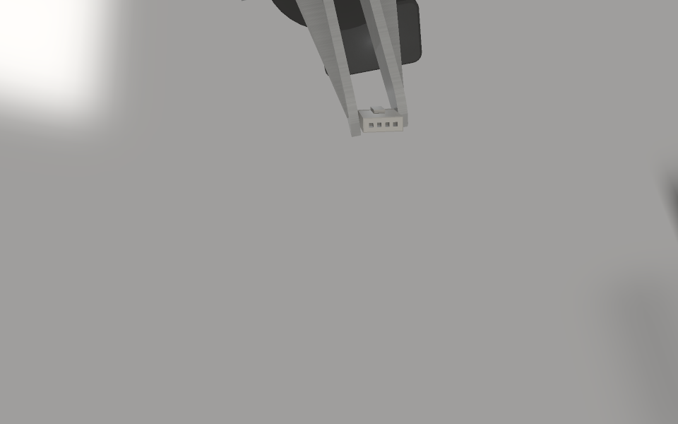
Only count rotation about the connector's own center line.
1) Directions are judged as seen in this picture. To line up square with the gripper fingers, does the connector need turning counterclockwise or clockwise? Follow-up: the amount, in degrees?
counterclockwise, 9°
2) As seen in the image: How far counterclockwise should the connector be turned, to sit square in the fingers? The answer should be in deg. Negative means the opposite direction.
9
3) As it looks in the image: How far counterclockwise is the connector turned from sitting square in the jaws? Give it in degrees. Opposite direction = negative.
-9
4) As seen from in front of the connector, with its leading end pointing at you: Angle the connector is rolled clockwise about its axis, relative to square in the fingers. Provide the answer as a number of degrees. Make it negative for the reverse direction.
9
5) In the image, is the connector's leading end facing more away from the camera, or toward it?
toward
